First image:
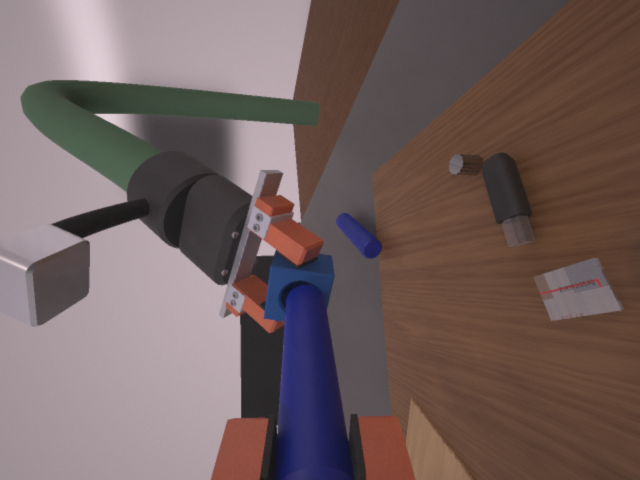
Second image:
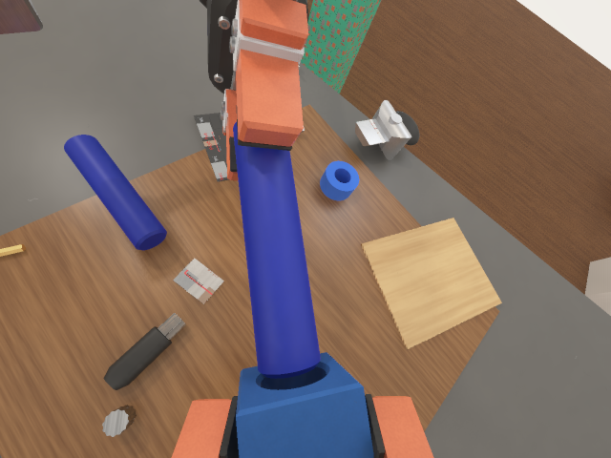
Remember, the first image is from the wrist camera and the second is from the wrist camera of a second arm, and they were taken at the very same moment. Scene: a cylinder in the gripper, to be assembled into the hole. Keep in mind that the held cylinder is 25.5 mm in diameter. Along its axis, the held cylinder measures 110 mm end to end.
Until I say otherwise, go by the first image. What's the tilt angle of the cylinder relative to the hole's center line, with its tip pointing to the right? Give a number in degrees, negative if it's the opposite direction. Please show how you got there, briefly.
Tip at [305, 300]
50 mm back along its center line: [308, 355]
If it were straight, that would be at [303, 355]
The difference has a component of 5.1 px to the right
At about 2.01 px/mm, that's 5.1 / 2.01 = 2.5 mm
Its rear end leans asin(2.5 / 50) = 3° that way, so its tip points to the left
So: -3

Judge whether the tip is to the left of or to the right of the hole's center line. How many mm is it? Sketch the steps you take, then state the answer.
Tip at [305, 300], hole at [300, 299]
Gap along the axis ≈ 0.7 mm
Pushed straight in, it lands at [305, 299]
Its miss has a component of 5.6 px to the right
Scale that way ≈ 1.51 px/mm
Offset = 5.6 / 1.51 = 3.7 mm
So: right, 3.7 mm
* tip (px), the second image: [290, 368]
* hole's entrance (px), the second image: [293, 373]
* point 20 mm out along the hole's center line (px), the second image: [286, 320]
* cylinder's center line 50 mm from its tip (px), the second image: [275, 247]
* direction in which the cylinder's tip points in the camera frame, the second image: [0.15, 0.97, -0.20]
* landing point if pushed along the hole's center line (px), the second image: [290, 370]

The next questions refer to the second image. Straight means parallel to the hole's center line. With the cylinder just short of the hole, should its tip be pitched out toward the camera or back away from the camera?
Back away from the camera

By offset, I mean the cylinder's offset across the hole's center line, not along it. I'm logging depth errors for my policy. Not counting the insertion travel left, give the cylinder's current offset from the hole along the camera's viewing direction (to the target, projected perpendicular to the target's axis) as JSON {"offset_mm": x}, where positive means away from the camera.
{"offset_mm": 3.6}

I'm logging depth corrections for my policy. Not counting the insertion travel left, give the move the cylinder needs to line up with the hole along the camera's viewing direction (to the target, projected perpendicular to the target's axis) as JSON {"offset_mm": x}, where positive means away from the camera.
{"offset_mm": -3.6}
